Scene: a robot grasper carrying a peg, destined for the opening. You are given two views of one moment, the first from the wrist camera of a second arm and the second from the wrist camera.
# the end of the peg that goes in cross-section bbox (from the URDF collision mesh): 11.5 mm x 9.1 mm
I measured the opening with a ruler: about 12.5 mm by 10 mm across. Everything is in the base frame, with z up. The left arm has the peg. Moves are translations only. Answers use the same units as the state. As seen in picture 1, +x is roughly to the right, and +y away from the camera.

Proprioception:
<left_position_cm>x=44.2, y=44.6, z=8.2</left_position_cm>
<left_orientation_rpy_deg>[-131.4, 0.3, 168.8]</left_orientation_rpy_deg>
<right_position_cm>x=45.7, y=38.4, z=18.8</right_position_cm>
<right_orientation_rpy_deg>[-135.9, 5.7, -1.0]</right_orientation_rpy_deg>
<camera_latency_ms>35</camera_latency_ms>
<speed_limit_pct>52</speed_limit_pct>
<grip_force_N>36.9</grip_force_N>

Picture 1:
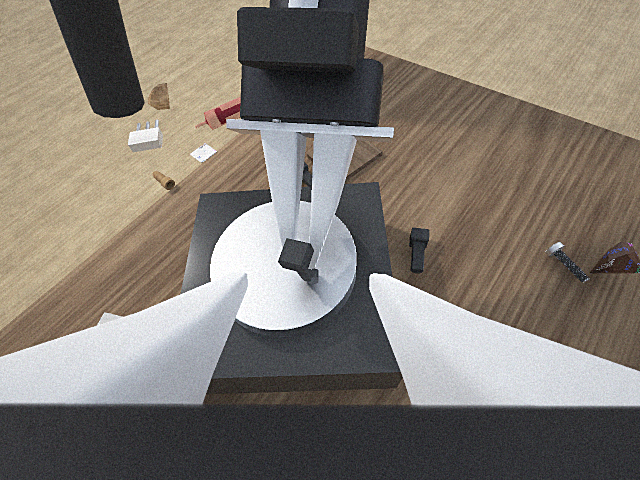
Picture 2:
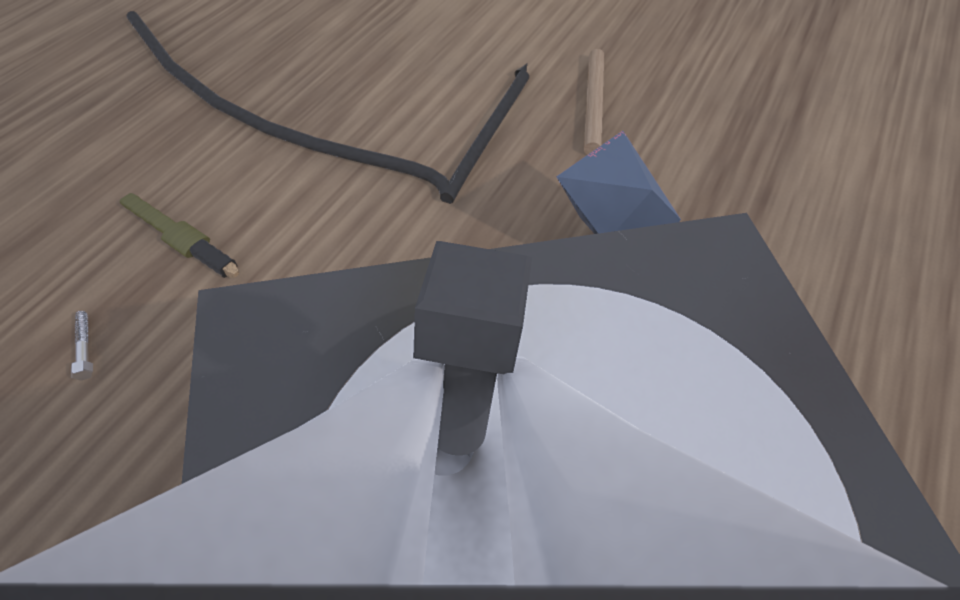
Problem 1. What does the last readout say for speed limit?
52%
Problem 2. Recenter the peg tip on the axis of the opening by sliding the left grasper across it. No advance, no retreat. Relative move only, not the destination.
x=0.3, y=0.1, z=0.0
